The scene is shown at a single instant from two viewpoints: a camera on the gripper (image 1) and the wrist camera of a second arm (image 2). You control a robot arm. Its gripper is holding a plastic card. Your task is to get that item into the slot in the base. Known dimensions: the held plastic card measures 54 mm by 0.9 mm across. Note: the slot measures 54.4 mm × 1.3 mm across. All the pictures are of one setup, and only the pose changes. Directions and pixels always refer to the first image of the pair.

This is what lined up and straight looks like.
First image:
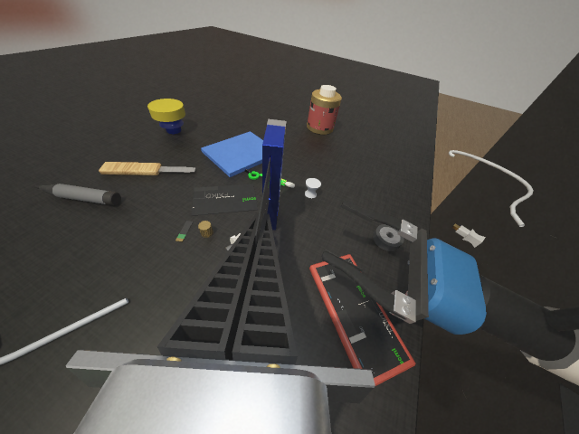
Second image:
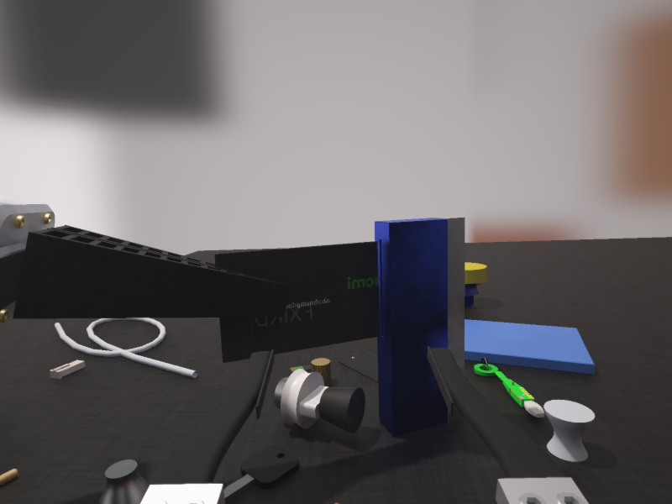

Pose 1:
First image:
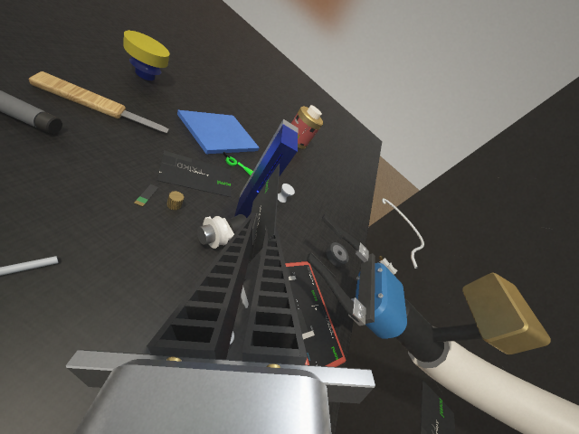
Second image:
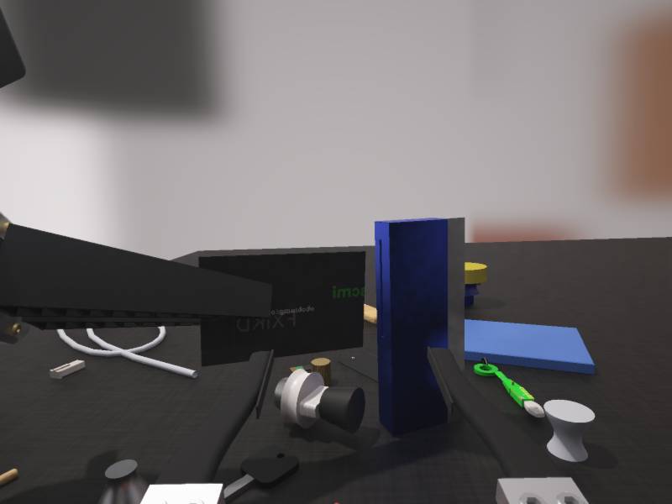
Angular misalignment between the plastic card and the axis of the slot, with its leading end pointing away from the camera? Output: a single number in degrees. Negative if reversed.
+3
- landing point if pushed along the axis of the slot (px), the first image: (266, 177)

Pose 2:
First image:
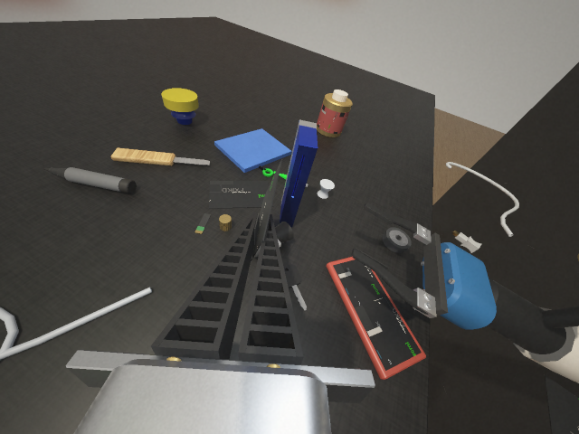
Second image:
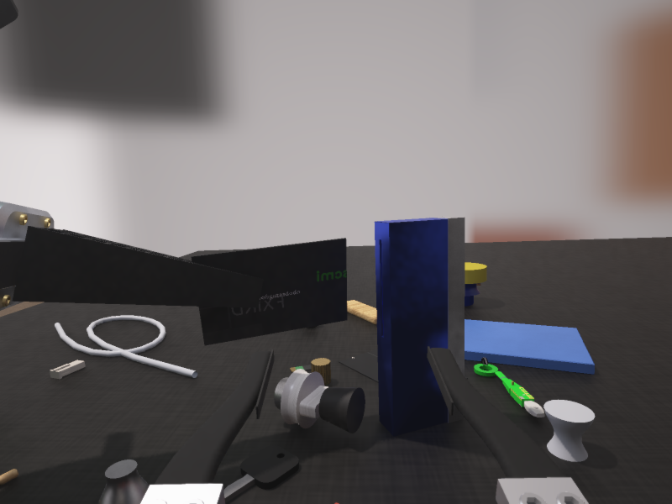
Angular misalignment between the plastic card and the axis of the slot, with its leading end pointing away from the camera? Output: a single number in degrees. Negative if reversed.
-2
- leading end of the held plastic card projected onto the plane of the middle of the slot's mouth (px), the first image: (273, 172)
